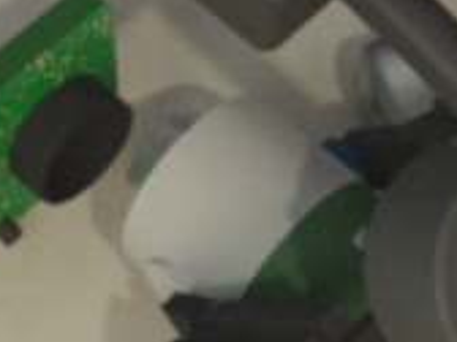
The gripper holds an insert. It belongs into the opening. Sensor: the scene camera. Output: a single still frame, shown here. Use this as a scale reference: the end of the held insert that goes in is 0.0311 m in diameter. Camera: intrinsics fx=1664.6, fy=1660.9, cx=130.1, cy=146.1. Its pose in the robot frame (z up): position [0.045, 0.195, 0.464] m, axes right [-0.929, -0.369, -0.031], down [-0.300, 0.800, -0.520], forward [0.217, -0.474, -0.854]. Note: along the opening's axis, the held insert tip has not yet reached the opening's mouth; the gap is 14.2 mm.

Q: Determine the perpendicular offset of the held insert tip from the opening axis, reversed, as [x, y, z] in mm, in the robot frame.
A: [6.3, 14.6, 1.0]
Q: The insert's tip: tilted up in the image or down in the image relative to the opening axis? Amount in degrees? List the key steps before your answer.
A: Tip at [162, 151]
50 mm back along its center line: [292, 258]
If it were straight, that would be at [292, 258]
The difference has a component of 0.0 px up in the image
At about 3.64 px/mm, that's 0.0 / 3.64 = 0.0 mm
Its tail end leans asin(0.0 / 50) = 0° that way
Answer: 0 degrees
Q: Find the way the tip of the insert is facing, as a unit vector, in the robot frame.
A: [0.92, -0.39, 0.00]
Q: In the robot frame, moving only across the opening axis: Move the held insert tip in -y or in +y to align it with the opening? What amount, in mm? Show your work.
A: Move down in the image ≈ 14.4 mm, along [0.37, 0.85, -0.37]
Move away from the camera ≈ -6.9 mm, along [-0.15, -0.34, -0.93]
y: 14.4 × 0.85 + -6.9 × -0.34 = 14.6 mm
Answer: 14.6 mm +y
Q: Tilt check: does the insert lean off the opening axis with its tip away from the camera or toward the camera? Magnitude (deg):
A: 0 degrees
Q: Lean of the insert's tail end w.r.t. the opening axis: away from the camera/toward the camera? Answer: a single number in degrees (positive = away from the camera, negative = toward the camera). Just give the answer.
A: 0
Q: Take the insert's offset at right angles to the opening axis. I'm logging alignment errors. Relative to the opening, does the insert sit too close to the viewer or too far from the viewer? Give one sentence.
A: It sits too far from the viewer.
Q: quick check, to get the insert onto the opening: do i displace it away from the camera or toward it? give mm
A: toward the camera, 6.9 mm
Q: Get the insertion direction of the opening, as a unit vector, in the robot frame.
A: [0.92, -0.39, 0.00]
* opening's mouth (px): [87, 154]
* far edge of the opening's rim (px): [105, 168]
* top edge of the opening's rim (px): [124, 109]
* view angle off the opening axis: 66 degrees
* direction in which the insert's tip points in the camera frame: [-0.71, -0.59, 0.39]
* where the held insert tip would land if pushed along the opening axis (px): [127, 122]
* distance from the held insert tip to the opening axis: 15.9 mm
